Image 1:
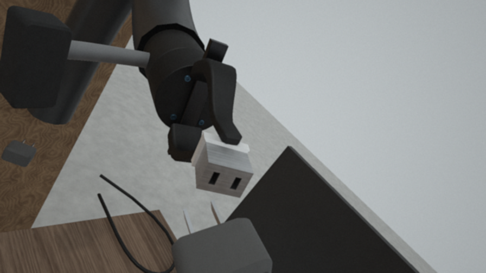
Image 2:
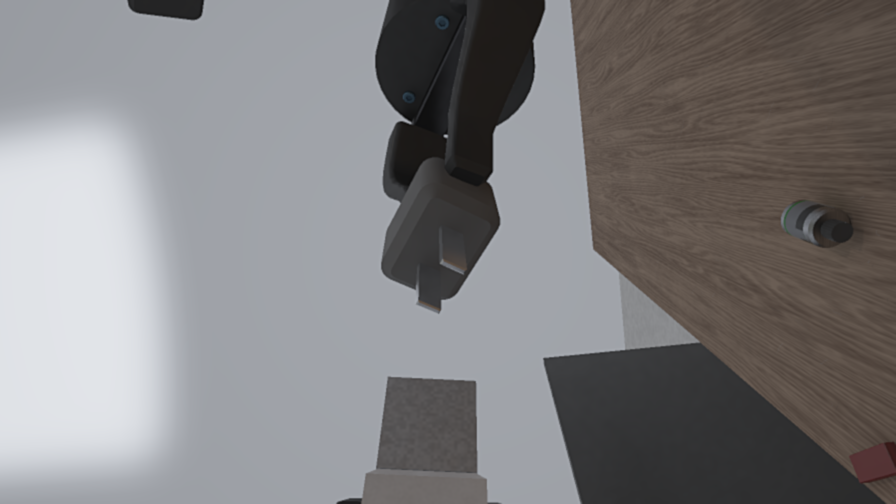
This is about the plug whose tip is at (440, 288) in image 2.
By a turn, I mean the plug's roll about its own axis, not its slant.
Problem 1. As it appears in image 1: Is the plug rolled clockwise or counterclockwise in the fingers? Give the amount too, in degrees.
Counterclockwise, 3°
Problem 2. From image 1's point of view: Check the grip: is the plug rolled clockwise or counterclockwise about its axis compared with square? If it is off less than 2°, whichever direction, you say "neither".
Counterclockwise
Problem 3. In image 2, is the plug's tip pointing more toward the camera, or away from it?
Toward
